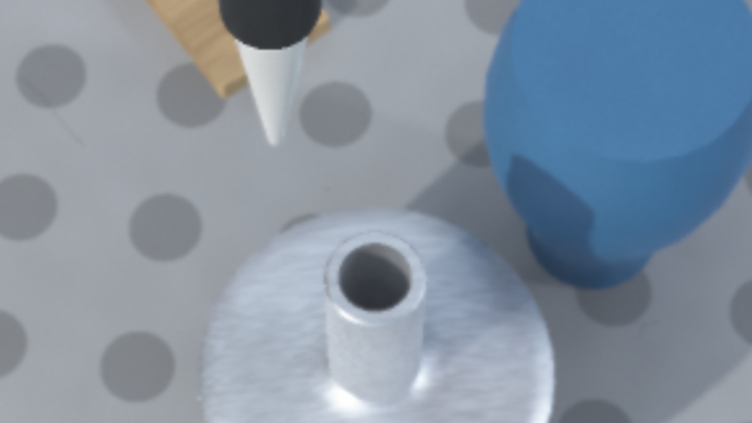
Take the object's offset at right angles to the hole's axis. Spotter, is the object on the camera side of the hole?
No

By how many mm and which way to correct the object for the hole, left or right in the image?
12 mm right
